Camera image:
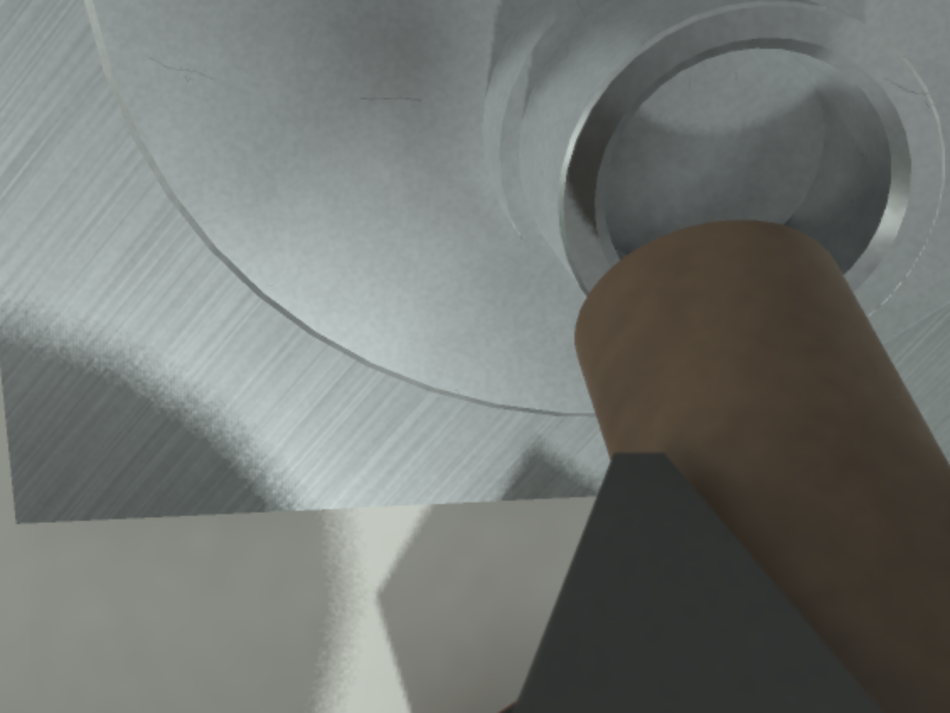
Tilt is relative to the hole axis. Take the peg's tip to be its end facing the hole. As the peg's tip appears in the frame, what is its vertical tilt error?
Tip tilted up
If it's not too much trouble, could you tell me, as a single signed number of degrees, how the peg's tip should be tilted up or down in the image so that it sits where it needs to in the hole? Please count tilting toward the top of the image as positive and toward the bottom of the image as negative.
-21°
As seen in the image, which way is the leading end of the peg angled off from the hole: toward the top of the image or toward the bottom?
top
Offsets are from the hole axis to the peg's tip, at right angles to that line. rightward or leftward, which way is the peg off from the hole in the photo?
leftward
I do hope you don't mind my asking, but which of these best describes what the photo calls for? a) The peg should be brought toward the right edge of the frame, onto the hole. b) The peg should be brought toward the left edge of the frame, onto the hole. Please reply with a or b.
a
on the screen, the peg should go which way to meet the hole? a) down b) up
b
